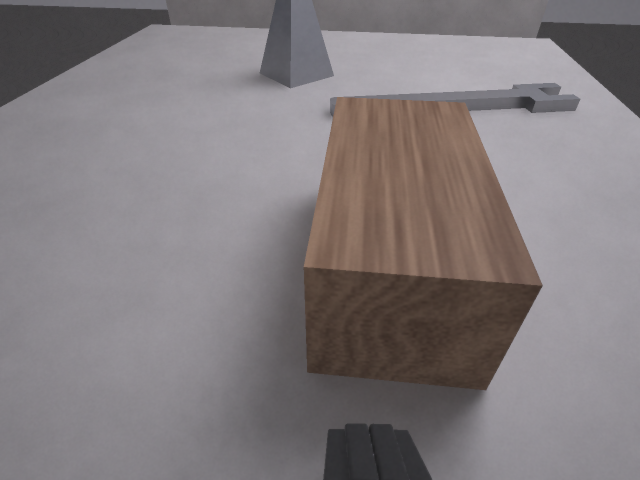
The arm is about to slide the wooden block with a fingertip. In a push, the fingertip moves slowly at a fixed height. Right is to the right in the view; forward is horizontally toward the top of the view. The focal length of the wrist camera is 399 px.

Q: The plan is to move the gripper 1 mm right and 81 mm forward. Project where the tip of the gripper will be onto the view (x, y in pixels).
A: (350, 221)

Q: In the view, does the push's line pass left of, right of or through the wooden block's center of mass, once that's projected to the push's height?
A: Left of it

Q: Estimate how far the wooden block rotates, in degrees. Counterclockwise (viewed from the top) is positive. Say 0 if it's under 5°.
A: -9
